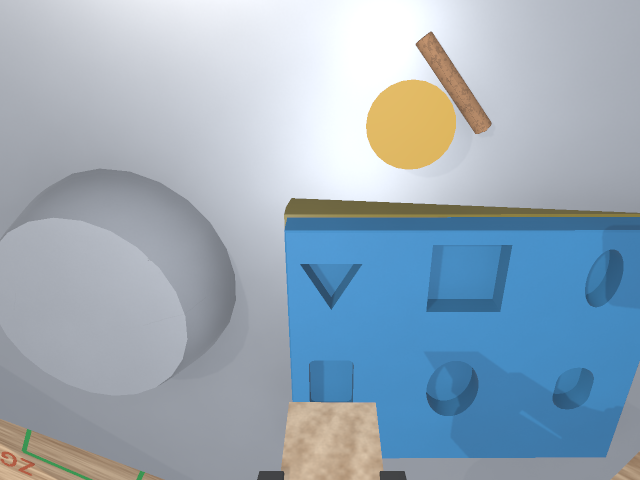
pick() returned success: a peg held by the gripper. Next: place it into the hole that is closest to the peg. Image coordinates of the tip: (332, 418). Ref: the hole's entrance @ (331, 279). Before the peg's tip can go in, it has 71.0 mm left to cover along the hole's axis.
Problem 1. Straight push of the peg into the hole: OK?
Yes. It's lined up and straight, so push it straight in.

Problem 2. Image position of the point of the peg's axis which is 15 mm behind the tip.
(332, 469)

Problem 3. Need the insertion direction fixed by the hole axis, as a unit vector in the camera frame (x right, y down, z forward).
[0.00, -0.41, 0.91]

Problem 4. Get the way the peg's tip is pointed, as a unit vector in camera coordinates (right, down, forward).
[0.00, -0.41, 0.91]

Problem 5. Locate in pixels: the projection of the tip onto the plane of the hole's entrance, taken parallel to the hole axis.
(331, 280)
